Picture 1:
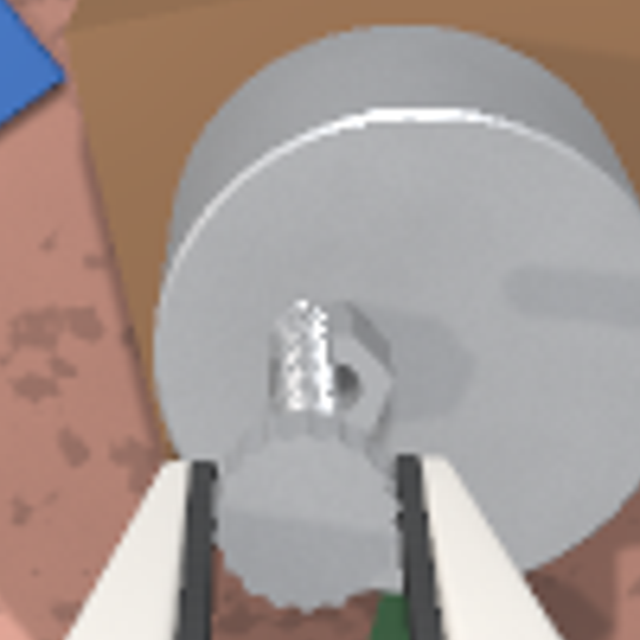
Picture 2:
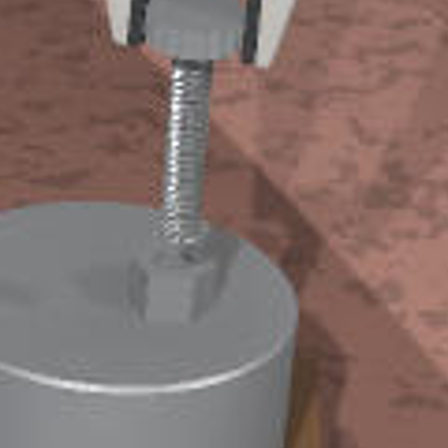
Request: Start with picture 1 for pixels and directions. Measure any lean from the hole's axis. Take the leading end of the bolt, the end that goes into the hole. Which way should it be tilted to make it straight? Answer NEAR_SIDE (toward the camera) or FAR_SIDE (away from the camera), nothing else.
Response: NEAR_SIDE

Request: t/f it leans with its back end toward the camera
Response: true

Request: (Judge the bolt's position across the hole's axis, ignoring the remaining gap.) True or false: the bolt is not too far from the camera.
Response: True

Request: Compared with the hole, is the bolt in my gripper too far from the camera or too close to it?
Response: It's too close to the camera.

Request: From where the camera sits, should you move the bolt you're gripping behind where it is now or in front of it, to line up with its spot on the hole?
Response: Behind

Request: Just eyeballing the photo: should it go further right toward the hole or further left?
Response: It should go further right.
